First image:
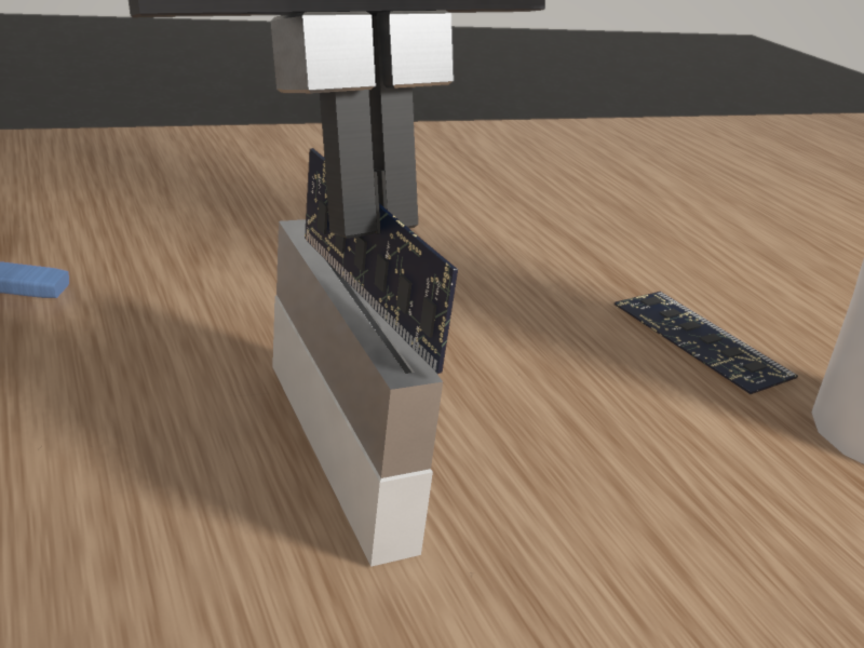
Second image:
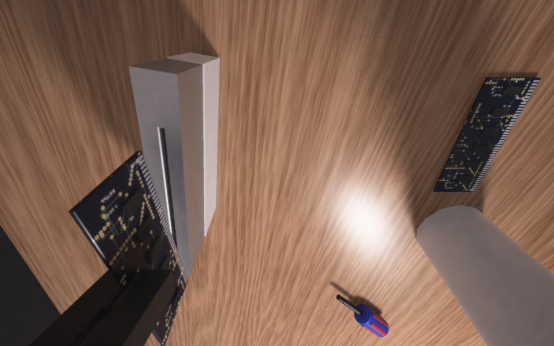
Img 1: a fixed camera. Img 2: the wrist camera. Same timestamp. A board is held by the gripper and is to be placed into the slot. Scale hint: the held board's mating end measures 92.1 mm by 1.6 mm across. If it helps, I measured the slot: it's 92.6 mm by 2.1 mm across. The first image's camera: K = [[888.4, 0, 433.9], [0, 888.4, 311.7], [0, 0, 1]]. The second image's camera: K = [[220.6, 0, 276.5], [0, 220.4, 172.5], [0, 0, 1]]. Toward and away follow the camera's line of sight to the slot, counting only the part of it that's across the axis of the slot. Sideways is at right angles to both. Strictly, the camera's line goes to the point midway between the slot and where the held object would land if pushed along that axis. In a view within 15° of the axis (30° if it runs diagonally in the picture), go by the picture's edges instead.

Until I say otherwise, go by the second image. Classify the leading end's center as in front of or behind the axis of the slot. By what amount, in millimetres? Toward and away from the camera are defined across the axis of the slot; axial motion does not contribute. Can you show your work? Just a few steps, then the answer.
The second image: leading end at [168, 229], slot at [170, 212]
The first image: leading end at [365, 299], slot at [357, 299]
Let g be the gap along the axis, d the offset away from the second image's camera, and s the offset to the right in the second image
s ≈ 3.1 mm
In the second image it looks 7.9 mm out along the axis: 0.74 g + 0.67 d - 0.01 s = 7.9
In the first image it looks 0.5 mm out along the axis: 0.88 g - 0.47 d - 0.03 s = 0.5
Solving: g = 4.4 mm, d = 7.0 mm
Answer: 7.0 mm behind
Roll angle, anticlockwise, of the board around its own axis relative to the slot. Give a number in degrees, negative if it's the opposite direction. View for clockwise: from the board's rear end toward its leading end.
8
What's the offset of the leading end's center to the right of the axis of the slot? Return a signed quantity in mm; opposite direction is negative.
3.1
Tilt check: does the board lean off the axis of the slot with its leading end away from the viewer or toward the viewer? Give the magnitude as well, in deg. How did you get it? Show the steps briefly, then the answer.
If it were straight, the board would be seen about 51° from end-on
It's seen about 53° from end-on
Its rear end leans 53 - 51 = 2° away from the viewer, so its leading end points toward the viewer
Answer: 2 degrees toward
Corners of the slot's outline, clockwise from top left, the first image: [315, 245], [321, 244], [410, 368], [403, 369]
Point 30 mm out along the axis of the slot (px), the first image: [364, 218]
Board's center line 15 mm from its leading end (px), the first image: [369, 258]
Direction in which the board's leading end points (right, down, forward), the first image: [-0.12, 0.85, 0.51]
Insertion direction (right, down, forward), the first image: [-0.11, 0.87, 0.48]
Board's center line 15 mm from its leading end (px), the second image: [155, 254]
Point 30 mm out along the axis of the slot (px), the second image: [140, 263]
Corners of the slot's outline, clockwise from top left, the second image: [159, 132], [164, 132], [178, 266], [175, 266]
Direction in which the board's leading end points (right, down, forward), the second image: [0.01, -0.55, 0.83]
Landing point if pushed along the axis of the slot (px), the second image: [172, 223]
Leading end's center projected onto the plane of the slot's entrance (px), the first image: [364, 310]
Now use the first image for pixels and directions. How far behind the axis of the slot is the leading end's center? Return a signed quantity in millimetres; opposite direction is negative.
-7.1
